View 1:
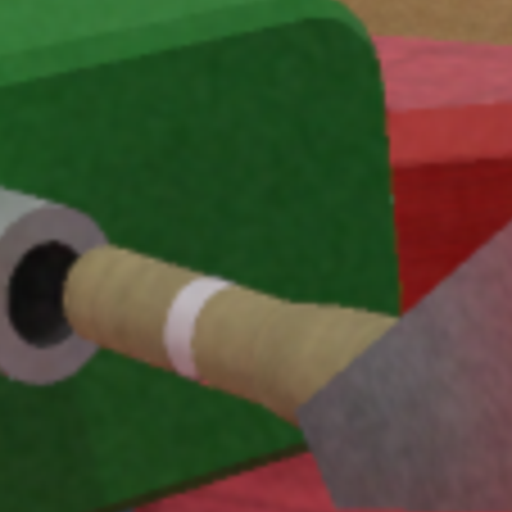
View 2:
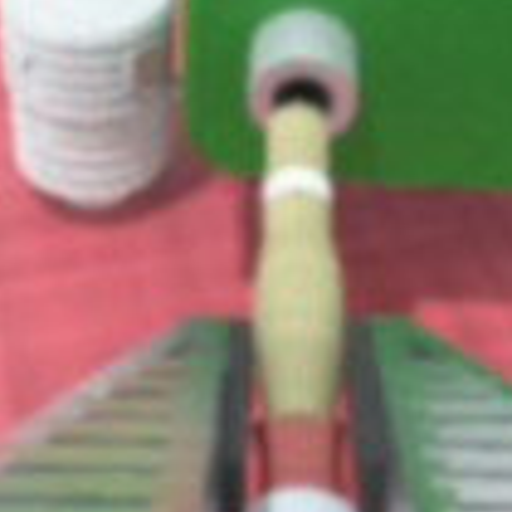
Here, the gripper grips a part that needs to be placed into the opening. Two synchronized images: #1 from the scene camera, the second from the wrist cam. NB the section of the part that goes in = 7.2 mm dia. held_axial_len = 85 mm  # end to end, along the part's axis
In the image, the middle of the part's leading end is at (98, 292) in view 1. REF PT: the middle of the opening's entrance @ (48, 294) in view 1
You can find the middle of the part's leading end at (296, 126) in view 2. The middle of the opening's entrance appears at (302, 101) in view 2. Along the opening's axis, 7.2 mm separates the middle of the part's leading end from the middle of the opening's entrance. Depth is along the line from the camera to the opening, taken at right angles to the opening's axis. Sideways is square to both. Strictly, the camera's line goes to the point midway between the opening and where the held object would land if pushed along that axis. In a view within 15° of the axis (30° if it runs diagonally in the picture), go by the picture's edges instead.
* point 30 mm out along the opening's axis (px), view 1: (320, 381)
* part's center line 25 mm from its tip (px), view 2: (298, 279)
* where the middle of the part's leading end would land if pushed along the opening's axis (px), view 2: (297, 90)
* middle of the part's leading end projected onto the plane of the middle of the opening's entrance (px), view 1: (39, 274)
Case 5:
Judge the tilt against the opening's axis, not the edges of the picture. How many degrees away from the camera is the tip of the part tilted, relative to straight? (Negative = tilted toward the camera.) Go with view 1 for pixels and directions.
-2°
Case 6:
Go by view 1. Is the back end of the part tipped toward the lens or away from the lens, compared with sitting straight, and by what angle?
Away from the lens, 2°
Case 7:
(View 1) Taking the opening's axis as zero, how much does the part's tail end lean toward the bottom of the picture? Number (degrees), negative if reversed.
1
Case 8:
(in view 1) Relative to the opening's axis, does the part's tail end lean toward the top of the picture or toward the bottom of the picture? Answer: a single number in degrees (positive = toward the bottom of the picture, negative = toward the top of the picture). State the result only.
1
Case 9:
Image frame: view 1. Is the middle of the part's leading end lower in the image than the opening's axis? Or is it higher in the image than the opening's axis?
higher
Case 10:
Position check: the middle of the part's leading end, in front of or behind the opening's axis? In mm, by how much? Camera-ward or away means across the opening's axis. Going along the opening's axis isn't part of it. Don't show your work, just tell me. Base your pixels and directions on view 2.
1.7 mm in front
